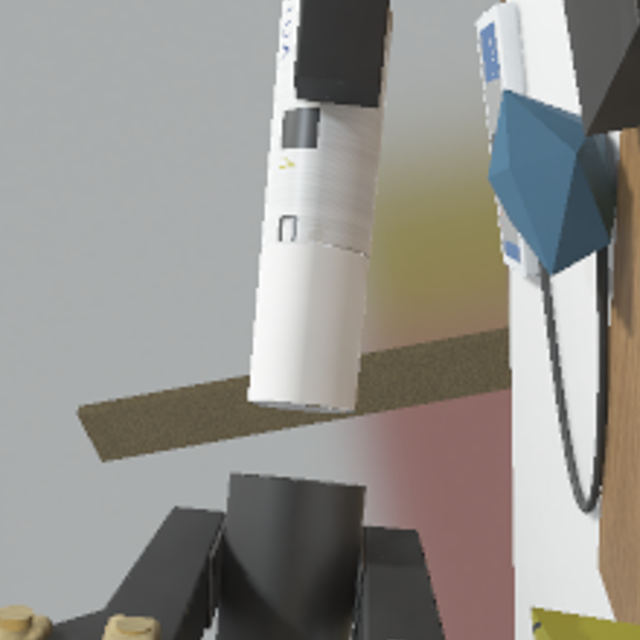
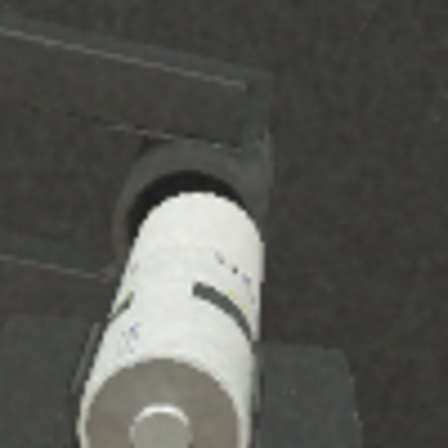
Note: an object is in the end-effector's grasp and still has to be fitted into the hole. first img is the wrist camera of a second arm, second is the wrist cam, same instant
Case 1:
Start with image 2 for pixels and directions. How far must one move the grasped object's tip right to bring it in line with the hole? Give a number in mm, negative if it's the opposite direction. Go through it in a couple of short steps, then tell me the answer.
Tip at (199, 255), hole at (188, 234)
Gap along the axis ≈ 12.1 mm
Pushed straight in, it lands at (203, 232)
Its miss has a component of 14.2 px right
Scale that way ≈ 6.66 px/mm
Offset = 14.2 / 6.66 = 2.1 mm
So: -2.1
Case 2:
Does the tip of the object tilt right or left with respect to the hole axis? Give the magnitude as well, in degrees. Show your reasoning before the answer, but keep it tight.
Tip at (199, 255)
50 mm back along its center line: (173, 380)
If it were straight, that would be at (173, 380)
The difference has a component of 0.0 px left
At about 8.74 px/mm, that's 0.0 / 8.74 = 0.0 mm
Its back end leans asin(0.0 / 50) = 0° that way
So: 0°
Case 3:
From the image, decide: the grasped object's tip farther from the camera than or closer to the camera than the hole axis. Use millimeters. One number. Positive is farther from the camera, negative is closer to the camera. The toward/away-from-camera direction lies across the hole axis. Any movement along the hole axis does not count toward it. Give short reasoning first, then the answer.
Image 2: tip at (199, 255), hole at (188, 234)
Image 1: tip at (301, 408), hole at (298, 479)
Let g be the gap along the axis, d the offset away from image 2's camera, and s the offset to the right in image 2
s ≈ 2.1 mm
In image 2 it looks 2.5 mm out along the axis: 0.28 g + 0.96 d - 0.02 s = 2.5
In image 1 it looks 12.2 mm out along the axis: 1.0 g + 0.02 s = 12.2
Solving: g = 12.2 mm, d = -0.9 mm
So: -0.9
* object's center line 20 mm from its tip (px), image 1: (312, 289)
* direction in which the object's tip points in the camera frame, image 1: [-0.10, 0.99, 0.11]
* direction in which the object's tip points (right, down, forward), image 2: [0.02, -0.40, 0.92]
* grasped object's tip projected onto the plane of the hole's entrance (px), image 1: (294, 479)
